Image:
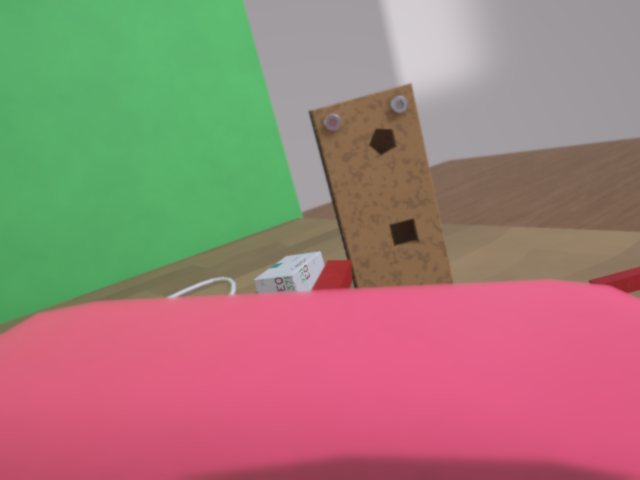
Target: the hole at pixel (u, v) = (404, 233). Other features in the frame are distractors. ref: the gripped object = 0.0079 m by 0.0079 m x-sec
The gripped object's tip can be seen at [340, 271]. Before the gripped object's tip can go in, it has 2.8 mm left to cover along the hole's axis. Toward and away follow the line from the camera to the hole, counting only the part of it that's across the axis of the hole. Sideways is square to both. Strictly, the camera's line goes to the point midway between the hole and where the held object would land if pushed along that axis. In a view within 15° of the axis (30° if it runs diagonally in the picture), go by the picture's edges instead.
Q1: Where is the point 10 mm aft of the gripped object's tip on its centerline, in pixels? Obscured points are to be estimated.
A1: [335, 281]

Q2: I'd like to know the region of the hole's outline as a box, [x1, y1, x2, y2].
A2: [389, 218, 419, 248]

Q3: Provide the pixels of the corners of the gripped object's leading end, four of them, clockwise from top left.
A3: [327, 259], [351, 259], [352, 282], [328, 281]

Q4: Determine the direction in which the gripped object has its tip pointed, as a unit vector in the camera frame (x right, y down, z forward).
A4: [0.19, -0.27, 0.94]

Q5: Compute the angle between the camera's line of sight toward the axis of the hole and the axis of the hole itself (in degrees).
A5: 16.2

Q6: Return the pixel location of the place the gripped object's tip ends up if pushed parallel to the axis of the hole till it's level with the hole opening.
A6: [339, 268]

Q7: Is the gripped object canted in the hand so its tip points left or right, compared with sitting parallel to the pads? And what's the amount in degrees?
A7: 12.1° right

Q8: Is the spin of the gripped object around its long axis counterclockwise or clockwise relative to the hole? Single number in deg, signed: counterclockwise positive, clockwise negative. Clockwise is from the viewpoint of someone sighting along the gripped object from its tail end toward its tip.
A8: -12.2

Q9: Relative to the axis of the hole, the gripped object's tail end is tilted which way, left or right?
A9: left

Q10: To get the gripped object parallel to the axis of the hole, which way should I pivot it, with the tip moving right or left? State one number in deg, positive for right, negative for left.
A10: -12.5

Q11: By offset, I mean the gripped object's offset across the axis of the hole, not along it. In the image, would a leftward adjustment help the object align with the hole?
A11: No

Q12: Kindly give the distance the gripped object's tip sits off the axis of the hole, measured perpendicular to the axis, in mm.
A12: 24.8
